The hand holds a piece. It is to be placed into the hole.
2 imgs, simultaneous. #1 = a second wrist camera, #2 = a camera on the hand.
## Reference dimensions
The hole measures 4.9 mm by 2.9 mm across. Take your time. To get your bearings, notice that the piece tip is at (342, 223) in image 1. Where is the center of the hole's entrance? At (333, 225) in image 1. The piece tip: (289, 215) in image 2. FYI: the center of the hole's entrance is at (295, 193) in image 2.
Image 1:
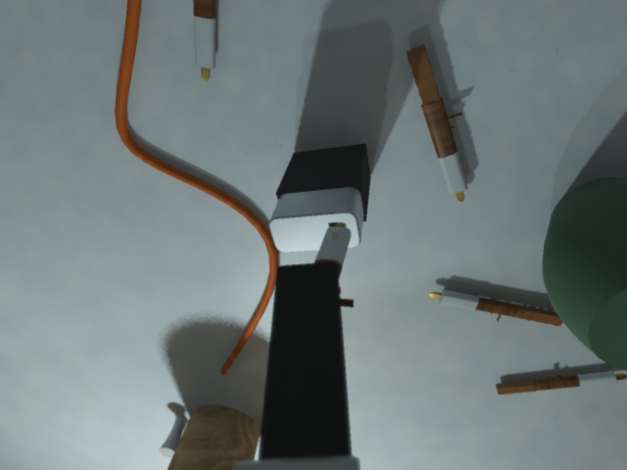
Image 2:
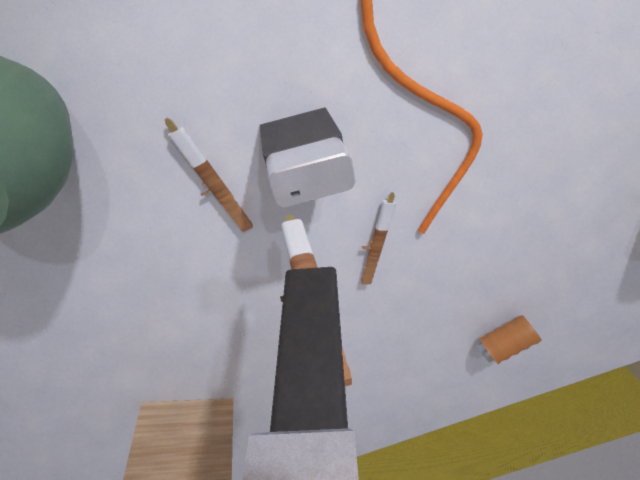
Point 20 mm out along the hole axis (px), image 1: (328, 251)
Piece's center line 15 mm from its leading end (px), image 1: (336, 241)
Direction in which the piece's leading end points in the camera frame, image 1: [0.22, -0.53, 0.82]
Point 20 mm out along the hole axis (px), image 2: (300, 214)
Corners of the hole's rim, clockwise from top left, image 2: (290, 192), (299, 190), (300, 195), (291, 197)
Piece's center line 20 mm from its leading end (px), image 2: (296, 240)
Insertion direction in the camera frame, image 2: [-0.16, -0.60, 0.78]
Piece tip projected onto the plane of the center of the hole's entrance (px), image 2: (287, 206)
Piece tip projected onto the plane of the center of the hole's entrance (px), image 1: (344, 212)
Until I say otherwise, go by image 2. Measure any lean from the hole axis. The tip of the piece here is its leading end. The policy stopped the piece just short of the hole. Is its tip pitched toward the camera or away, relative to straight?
Its tip is pitched toward the camera.
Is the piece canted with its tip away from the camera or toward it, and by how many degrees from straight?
Tip toward the camera, 5°
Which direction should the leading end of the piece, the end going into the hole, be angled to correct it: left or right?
right
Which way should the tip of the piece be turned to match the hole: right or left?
Right
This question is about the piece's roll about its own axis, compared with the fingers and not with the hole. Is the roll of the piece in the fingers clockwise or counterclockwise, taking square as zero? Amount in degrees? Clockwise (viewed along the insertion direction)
Unclear from this view: somewhere between 20 degrees clockwise and 10 degrees counterclockwise. A closer look or another angle would help.
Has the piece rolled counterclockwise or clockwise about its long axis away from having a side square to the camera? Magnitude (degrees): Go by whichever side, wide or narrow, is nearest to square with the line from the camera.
Unclear from this view: probably between 32 degrees clockwise and 0 degrees. A closer look or another angle would help.
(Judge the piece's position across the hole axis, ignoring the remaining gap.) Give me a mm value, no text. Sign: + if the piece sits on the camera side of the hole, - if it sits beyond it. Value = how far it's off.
-6.5
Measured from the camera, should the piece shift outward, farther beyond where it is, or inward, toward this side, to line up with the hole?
Inward
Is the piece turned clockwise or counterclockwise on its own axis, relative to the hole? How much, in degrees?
Can't tell exactly from this view: somewhere between 17 degrees clockwise and 14 degrees counterclockwise. A closer look or another angle would help.
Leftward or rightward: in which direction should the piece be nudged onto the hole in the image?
Rightward
